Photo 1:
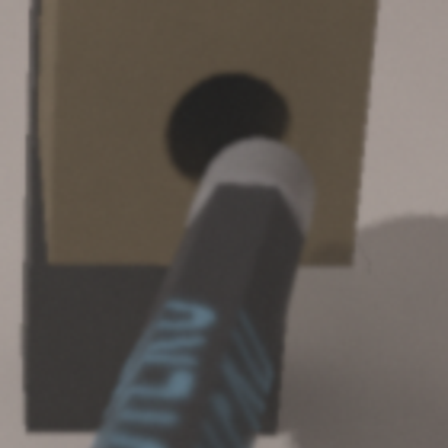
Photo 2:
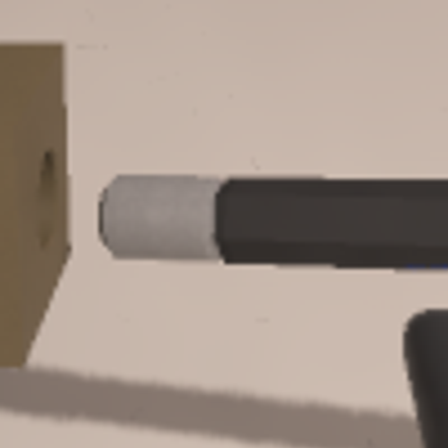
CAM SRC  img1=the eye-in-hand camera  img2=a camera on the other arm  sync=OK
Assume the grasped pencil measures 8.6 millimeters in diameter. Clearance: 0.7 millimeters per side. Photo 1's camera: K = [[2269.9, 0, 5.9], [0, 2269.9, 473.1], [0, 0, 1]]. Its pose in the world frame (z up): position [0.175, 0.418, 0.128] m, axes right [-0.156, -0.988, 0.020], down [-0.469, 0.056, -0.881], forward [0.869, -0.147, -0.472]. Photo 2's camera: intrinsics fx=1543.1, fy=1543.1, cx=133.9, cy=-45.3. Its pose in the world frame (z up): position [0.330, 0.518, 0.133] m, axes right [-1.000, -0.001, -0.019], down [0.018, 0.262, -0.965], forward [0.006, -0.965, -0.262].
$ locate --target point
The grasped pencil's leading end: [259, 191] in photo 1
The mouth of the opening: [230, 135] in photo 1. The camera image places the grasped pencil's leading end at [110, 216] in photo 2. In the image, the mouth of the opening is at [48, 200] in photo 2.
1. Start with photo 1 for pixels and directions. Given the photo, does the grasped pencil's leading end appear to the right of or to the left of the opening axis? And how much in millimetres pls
Right, 0.9 mm
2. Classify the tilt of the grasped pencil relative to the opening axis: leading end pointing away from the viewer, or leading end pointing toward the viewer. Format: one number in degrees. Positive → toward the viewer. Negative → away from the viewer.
-10
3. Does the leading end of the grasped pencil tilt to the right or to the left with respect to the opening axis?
Right
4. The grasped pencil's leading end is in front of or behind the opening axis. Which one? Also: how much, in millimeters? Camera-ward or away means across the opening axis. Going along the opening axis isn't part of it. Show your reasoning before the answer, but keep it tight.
Photo 1: leading end at [259, 191], opening at [230, 135]
Photo 2: leading end at [110, 216], opening at [48, 200]
Let g be the gap along the axis, d the offset away from photo 1's camera, and s the offset to the right in photo 1
s ≈ 0.9 mm
In photo 1 it looks 4.8 mm out along the axis: 0.35 g + 0.94 d - 0.01 s = 4.8
In photo 2 it looks 6.4 mm out along the axis: 0.98 g + 0.13 d + 0.14 s = 6.4
Solving: g = 6.0 mm, d = 2.9 mm
So: Behind, 2.9 mm
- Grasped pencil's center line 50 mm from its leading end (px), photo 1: [185, 408]
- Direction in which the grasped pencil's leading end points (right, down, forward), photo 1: [0.19, -0.36, 0.91]
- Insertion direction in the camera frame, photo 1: [-0.01, -0.47, 0.88]
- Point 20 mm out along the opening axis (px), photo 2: [245, 208]
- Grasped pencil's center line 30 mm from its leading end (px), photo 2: [400, 224]
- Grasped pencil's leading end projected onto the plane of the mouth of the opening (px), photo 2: [52, 214]
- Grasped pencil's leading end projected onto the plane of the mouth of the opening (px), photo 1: [251, 164]
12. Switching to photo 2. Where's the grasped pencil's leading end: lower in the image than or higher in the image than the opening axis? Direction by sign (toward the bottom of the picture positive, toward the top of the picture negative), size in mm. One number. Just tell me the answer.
1.4
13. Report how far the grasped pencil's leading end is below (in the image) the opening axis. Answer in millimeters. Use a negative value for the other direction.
1.4
